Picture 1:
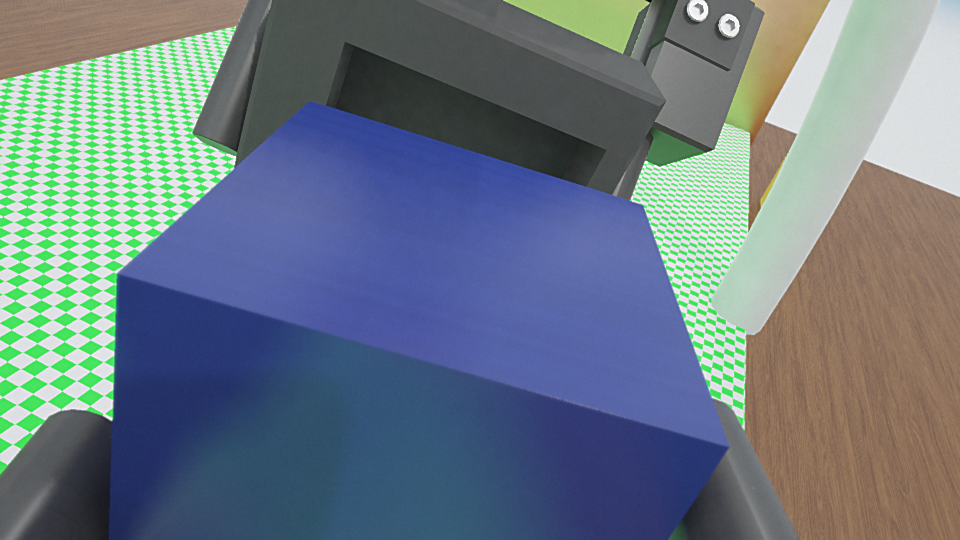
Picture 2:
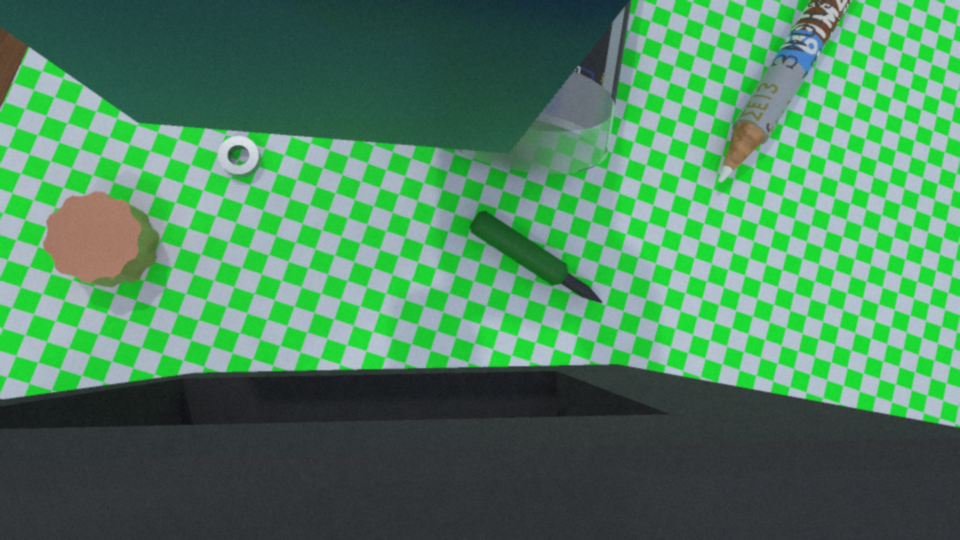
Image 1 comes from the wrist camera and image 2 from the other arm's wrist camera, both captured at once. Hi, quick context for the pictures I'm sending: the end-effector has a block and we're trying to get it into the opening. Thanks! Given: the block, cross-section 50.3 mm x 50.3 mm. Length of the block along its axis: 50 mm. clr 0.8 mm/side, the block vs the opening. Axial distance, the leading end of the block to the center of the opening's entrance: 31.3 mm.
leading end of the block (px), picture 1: (435, 295)
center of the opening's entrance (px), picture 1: (432, 213)
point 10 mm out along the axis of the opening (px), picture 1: (427, 237)
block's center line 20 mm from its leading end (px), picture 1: (416, 370)
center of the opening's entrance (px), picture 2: (335, 389)
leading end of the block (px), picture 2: (306, 79)
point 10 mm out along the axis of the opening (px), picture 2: (335, 290)
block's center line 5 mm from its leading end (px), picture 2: (309, 30)
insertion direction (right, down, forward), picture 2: [0.02, 1.00, -0.10]
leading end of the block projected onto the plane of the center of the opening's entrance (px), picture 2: (304, 392)
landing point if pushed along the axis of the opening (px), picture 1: (448, 206)

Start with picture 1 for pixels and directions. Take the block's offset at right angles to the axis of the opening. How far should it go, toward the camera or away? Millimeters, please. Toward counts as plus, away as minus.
-2.2 mm

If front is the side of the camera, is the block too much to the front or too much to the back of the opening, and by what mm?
Too much to the front, 2.2 mm.

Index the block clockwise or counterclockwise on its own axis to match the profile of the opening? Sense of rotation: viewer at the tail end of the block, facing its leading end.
clockwise

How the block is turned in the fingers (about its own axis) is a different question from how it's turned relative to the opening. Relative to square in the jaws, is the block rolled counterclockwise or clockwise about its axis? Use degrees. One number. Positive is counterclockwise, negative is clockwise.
-18

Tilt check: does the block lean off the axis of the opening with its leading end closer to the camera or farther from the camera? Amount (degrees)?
3° farther

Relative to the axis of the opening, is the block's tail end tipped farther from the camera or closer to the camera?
closer

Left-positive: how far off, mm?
-3.0 mm

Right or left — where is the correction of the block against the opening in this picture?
Left
